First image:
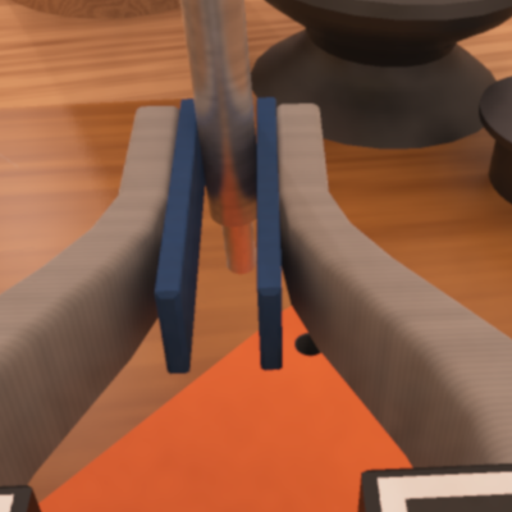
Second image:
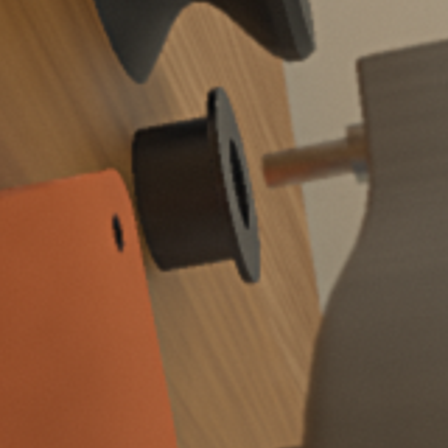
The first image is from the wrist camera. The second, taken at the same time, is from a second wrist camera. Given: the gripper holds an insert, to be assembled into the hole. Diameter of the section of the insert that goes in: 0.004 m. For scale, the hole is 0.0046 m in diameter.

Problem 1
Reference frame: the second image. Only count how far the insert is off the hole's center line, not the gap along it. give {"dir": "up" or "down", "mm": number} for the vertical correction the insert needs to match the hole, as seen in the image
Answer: {"dir": "down", "mm": 4.0}
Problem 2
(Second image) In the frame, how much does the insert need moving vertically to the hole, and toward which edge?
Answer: 4.0 mm, toward the bottom edge
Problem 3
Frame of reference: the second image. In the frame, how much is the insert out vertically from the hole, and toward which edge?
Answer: 4.0 mm, toward the top edge
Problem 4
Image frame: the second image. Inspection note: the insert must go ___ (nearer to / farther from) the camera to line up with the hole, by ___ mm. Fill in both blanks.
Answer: Farther from, 10.6 mm
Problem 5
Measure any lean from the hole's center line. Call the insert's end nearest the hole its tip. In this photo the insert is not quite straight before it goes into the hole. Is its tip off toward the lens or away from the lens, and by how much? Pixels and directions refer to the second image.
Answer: Away from the lens, 5°
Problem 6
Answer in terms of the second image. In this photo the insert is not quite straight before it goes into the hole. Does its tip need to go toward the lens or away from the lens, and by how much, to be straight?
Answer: Toward the lens, 5°
